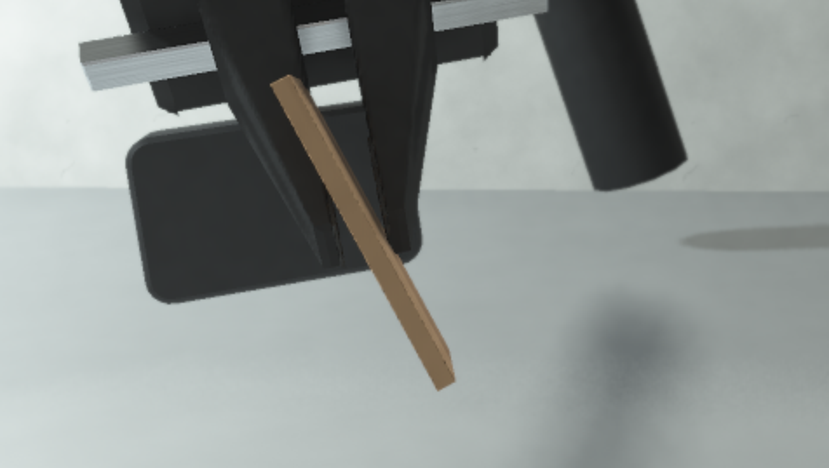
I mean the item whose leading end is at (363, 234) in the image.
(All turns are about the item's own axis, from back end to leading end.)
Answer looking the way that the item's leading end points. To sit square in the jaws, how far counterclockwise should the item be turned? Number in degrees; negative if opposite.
17
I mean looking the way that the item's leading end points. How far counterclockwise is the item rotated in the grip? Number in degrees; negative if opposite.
-17
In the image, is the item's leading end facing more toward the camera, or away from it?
toward
